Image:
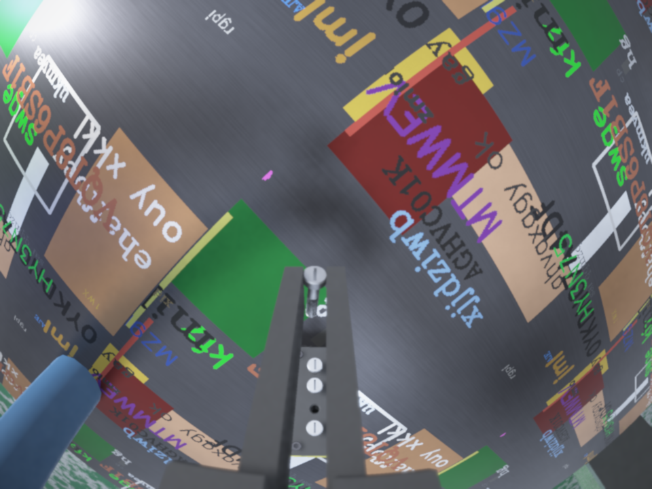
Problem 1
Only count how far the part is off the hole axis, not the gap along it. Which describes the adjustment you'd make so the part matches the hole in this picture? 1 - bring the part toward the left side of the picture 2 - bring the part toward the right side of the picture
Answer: 2
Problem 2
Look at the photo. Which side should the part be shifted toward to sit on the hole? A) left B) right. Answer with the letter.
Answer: B
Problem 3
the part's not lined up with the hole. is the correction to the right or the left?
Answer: to the right
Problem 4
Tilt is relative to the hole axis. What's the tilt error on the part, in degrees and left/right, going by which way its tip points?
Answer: 4° left
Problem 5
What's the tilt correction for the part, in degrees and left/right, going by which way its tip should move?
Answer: 4° right
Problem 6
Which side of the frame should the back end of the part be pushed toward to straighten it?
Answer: Left
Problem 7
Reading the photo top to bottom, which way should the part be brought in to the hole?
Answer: Toward the bottom
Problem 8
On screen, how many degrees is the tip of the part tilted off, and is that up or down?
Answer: 7°, down
